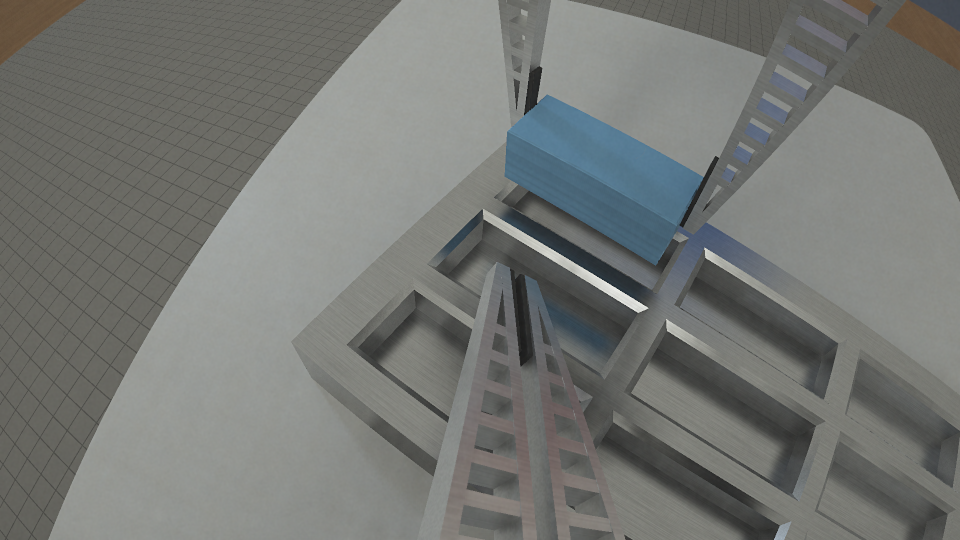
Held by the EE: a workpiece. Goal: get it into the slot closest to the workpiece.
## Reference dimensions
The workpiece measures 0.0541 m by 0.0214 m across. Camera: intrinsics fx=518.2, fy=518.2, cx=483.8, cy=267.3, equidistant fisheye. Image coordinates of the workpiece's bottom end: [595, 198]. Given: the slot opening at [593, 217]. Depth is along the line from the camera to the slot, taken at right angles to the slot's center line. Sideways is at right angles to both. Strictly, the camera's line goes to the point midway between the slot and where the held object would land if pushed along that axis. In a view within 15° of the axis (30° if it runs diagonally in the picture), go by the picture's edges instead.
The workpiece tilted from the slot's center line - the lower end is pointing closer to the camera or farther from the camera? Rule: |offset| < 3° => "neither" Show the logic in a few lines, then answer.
If it were straight, the workpiece would be seen about 46° from end-on
It's seen about 40° from end-on
Its tail end leans 46 - 40 = 6° closer to the camera, so its lower end points farther from the camera
Answer: farther
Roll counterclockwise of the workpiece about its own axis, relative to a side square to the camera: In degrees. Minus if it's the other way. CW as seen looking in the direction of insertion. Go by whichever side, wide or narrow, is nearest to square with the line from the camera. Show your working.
Across its lower end, its midline runs from [524, 159] to [668, 241]
Square to the camera, that would run from [514, 175] to [675, 222]
So it's rolled about 17° clockwise
Answer: -17
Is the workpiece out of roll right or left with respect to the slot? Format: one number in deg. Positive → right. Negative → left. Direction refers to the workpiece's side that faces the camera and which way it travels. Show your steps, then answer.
Across its lower end, its midline runs from [524, 159] to [668, 241]
Matched to the slot, that would run from [524, 159] to [669, 240]
So it's rolled about 1° left
Answer: -1
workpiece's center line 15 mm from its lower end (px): [604, 165]
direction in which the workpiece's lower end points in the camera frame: [-0.01, 0.51, 0.86]
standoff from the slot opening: 9.6 mm
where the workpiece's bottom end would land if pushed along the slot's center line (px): [588, 218]
